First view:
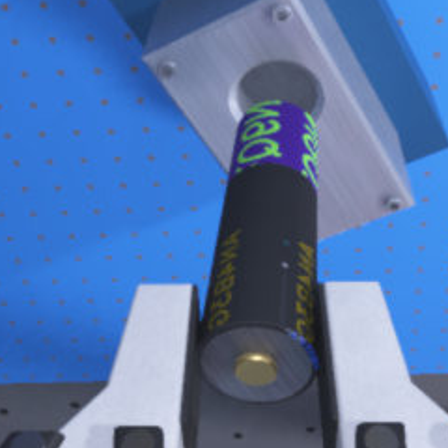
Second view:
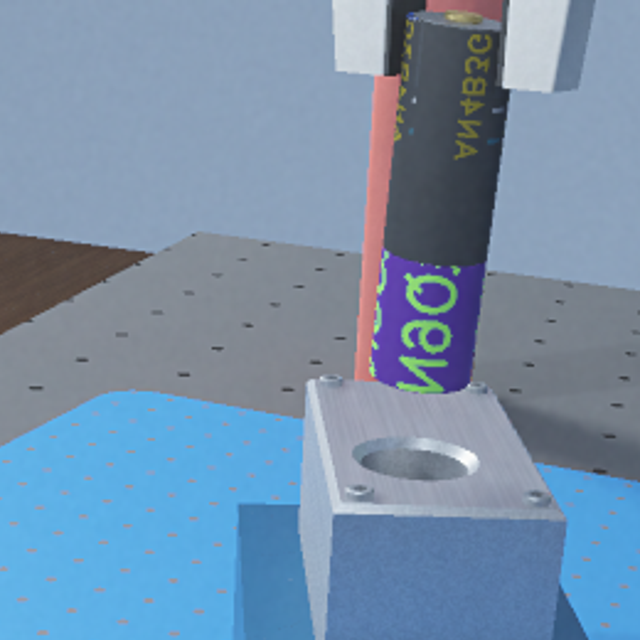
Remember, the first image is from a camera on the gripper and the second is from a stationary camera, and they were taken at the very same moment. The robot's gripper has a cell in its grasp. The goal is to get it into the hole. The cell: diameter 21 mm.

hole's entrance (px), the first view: [276, 100]
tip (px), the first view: [276, 134]
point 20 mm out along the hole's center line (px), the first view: [276, 142]
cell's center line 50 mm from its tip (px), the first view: [263, 277]
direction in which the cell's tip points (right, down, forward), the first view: [0.07, -0.48, 0.87]
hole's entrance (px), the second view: [415, 458]
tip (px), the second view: [419, 376]
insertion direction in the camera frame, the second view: [-0.10, 0.91, 0.41]
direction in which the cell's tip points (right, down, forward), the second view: [-0.13, 0.88, 0.46]
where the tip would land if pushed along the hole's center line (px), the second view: [412, 459]
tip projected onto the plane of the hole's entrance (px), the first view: [276, 96]
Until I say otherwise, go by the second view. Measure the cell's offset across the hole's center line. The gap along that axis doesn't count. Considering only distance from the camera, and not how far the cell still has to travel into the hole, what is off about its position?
It is too close to the camera
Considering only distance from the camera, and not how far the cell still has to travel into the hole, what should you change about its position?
Move it farther from the camera
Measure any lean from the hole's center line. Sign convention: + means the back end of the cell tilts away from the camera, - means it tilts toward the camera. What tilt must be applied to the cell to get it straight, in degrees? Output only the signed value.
+3
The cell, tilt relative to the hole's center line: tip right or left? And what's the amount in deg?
left, 2°
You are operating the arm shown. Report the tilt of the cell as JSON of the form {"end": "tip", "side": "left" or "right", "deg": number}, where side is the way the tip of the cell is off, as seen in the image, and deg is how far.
{"end": "tip", "side": "left", "deg": 2}
